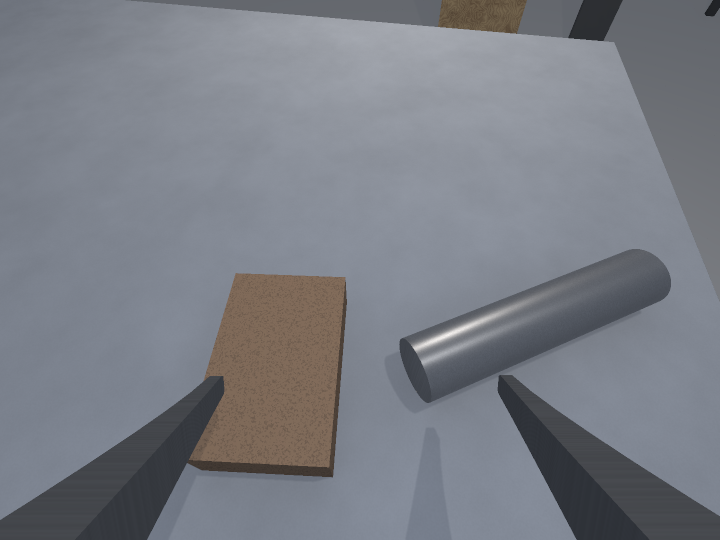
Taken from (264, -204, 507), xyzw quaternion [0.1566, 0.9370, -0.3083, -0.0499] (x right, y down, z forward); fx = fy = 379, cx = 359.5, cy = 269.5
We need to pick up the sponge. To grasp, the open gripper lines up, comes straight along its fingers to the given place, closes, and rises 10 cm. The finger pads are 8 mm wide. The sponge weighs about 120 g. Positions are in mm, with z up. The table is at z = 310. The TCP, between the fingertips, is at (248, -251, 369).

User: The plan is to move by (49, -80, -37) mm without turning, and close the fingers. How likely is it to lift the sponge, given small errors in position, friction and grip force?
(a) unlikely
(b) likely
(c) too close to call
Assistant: a

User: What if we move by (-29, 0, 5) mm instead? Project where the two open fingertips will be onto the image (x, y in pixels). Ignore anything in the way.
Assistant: (298, 353) and (569, 353)

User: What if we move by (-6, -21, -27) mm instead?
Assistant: (247, 357) and (467, 356)

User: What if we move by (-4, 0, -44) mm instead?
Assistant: (259, 413) and (478, 413)

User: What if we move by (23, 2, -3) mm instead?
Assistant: (161, 411) and (442, 411)

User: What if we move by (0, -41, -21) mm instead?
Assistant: (226, 319) and (440, 318)

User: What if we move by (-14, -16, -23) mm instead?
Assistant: (266, 357) and (492, 357)

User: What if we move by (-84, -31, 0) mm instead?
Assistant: (400, 261) and (621, 261)

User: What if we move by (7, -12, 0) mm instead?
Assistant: (200, 360) and (465, 360)
